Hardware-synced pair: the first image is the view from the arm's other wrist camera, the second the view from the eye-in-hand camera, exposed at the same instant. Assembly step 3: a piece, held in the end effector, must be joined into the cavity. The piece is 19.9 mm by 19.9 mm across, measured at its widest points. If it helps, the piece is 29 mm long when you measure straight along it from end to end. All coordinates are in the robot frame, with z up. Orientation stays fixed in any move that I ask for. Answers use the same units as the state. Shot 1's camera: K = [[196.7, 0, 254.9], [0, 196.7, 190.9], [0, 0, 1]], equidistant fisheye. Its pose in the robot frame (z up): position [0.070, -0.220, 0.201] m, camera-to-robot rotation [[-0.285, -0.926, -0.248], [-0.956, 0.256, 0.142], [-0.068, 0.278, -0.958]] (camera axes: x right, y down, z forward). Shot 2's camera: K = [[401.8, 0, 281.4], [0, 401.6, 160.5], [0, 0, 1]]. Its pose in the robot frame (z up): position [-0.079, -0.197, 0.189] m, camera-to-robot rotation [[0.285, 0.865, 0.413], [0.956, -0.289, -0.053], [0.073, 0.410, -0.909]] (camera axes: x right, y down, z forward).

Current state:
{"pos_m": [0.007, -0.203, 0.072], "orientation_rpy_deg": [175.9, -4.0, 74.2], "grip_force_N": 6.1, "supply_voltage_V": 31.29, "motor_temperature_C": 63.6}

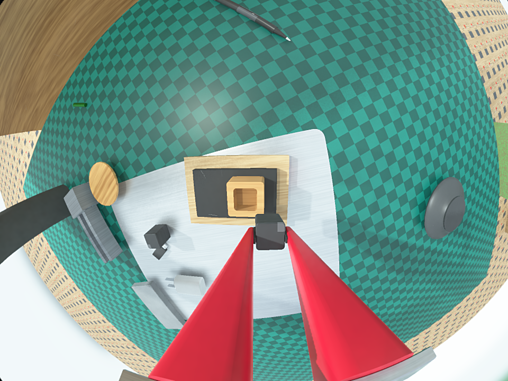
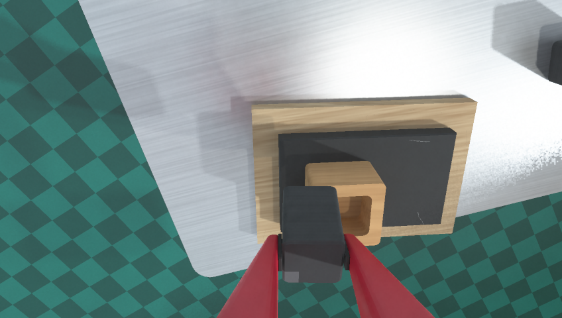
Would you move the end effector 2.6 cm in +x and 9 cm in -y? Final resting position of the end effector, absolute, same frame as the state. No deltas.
[0.033, -0.293, 0.072]
